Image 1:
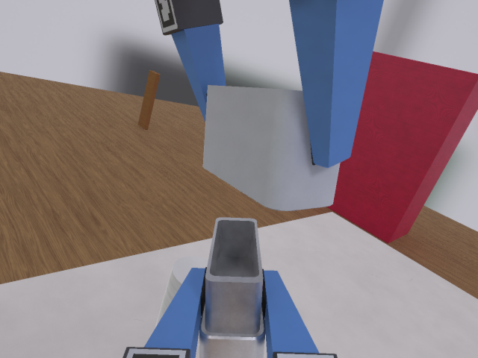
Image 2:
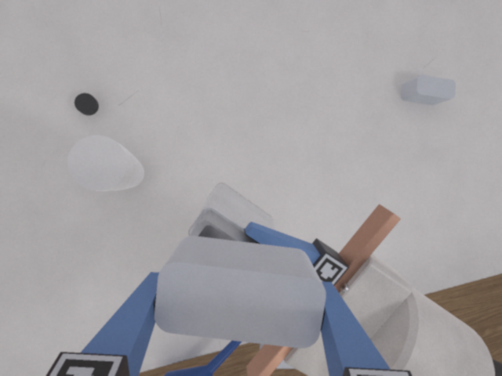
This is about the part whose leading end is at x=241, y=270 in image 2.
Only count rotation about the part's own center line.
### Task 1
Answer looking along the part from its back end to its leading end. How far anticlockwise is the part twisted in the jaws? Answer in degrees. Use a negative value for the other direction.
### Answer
-4
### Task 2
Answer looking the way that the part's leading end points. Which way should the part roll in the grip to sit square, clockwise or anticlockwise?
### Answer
anticlockwise
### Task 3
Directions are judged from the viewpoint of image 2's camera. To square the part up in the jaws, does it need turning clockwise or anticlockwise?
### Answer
anticlockwise
